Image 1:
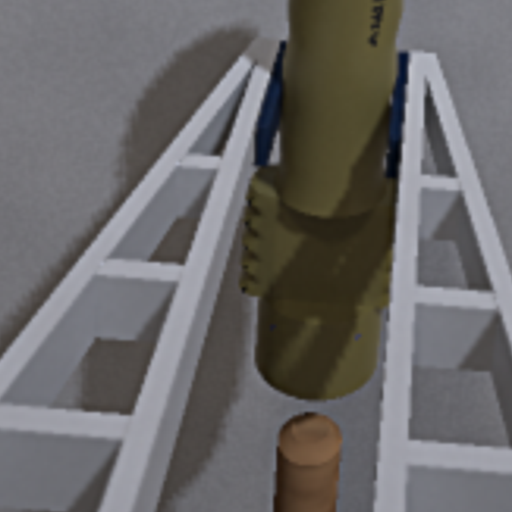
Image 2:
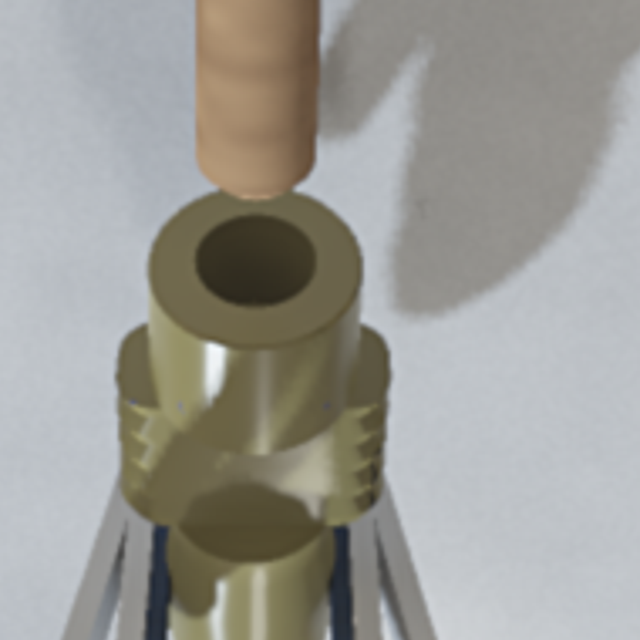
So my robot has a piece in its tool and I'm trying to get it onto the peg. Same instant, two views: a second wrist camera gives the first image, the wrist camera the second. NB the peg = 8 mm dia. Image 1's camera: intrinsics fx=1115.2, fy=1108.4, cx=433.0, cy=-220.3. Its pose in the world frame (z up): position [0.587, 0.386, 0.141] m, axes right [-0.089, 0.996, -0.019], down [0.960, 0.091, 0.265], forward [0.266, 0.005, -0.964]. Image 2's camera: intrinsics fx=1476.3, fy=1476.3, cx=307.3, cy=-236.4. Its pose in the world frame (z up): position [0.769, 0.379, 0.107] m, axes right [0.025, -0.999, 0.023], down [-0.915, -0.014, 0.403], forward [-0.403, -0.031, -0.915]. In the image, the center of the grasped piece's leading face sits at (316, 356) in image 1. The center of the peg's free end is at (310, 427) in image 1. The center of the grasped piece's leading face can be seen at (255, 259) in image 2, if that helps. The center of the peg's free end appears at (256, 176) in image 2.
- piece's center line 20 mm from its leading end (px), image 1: (328, 213)
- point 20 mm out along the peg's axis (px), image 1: (320, 295)
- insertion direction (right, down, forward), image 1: [-0.09, 0.96, 0.27]
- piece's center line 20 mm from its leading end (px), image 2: (252, 448)
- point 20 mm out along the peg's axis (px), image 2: (253, 397)
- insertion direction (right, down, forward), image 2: [0.02, -0.92, -0.40]
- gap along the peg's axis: 9.0 mm
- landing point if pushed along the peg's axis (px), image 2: (257, 156)
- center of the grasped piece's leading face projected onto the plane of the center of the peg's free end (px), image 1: (312, 414)
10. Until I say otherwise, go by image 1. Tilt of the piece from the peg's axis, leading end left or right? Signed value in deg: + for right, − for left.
0
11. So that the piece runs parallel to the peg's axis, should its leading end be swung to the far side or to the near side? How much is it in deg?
4° to the far side
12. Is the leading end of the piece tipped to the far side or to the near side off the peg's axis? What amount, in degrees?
4° to the near side
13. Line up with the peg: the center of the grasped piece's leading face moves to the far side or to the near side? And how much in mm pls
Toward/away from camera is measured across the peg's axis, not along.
2.0 mm to the near side
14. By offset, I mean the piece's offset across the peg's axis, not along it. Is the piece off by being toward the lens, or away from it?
Away from the lens, 2.0 mm.
